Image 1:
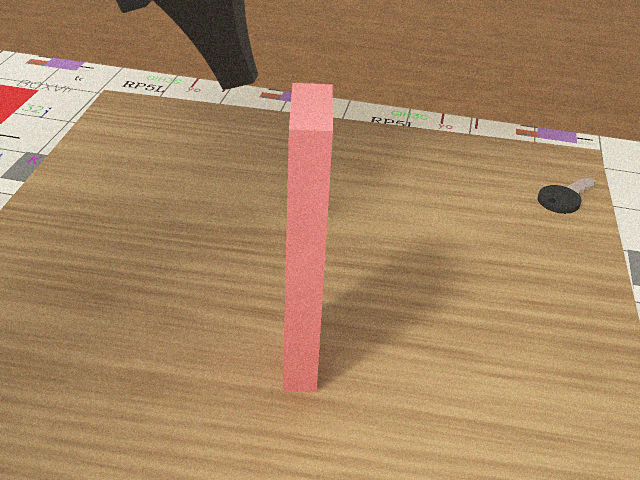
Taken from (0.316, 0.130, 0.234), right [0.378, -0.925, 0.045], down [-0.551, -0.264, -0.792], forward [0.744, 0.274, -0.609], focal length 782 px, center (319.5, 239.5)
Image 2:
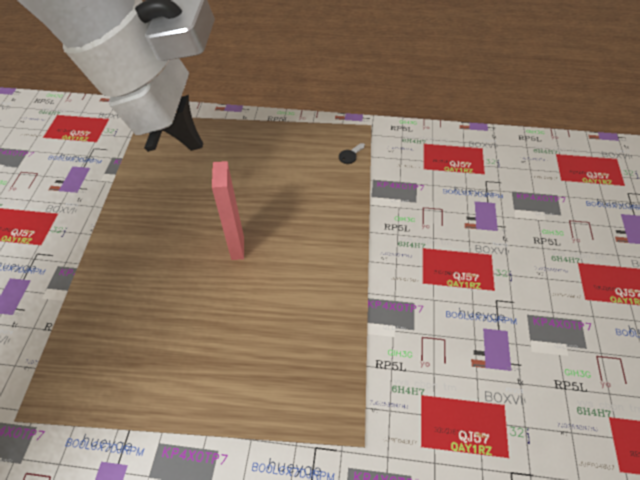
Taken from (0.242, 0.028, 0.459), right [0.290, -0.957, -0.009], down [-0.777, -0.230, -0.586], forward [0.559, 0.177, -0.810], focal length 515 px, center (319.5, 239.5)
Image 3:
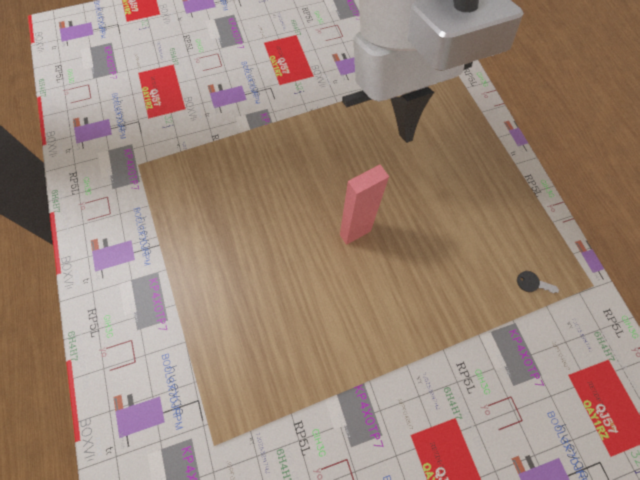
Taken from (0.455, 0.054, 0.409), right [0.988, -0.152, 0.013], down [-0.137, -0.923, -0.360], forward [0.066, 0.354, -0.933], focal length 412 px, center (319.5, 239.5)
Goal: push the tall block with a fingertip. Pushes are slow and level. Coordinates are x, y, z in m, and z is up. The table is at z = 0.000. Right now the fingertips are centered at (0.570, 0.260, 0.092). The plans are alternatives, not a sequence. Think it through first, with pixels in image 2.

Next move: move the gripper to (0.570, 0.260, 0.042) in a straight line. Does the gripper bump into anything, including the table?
Path of the gripper's tip: (197, 147) to (207, 181)
Height above the table: 0.092 m to 0.042 m
Nothing is in the way.
Answer: No.

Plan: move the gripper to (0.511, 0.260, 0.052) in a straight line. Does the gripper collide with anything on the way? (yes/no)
Path of the gripper's tip: (197, 147) to (181, 216)
Height above the table: 0.092 m to 0.052 m
Nothing is in the way.
Answer: no
